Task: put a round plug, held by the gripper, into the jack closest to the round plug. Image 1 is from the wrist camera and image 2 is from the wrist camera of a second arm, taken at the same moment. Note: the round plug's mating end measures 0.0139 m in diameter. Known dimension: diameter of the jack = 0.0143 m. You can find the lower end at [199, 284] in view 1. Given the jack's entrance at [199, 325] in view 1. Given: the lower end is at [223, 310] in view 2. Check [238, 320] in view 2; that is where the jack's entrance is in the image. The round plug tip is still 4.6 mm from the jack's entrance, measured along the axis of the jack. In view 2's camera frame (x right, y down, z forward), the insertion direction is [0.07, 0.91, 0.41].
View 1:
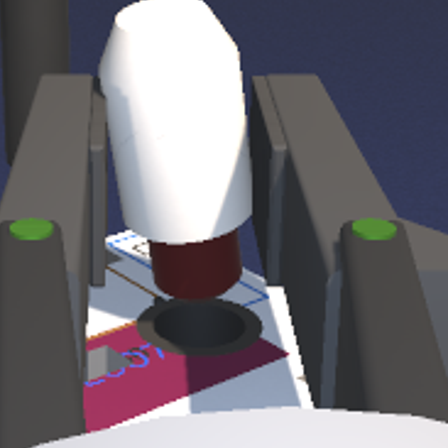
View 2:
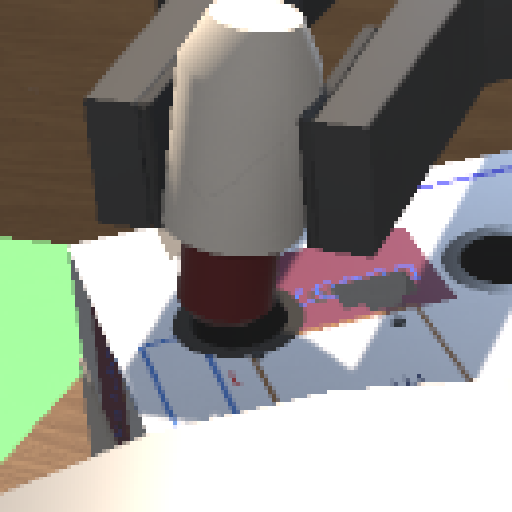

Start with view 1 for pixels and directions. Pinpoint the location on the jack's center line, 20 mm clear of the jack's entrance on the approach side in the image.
[201, 205]
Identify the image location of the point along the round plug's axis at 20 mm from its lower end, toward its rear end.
[183, 173]
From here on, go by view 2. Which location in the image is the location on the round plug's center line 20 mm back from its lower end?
[237, 184]
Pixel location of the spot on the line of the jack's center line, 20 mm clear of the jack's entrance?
[227, 200]
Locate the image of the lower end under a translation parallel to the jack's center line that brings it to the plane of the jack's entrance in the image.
[226, 337]
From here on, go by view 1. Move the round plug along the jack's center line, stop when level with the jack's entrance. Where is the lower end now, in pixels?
[198, 311]
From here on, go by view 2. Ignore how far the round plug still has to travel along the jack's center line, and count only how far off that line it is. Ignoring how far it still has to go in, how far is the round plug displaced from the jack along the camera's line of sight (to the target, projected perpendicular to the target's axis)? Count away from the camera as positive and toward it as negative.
-4.2 mm
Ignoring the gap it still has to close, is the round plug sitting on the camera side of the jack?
Yes
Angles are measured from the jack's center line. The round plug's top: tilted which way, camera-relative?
Away from the camera.
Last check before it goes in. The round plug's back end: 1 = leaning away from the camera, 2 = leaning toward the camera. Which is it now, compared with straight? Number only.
1
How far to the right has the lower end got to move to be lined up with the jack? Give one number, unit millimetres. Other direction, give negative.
+2.1
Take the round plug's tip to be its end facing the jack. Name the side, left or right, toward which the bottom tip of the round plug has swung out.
left
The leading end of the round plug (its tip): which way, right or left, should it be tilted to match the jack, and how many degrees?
Right, 10°
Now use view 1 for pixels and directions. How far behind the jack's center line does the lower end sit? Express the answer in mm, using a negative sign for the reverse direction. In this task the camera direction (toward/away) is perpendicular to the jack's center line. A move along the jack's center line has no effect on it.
+4.7
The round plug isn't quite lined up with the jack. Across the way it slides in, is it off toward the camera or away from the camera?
away
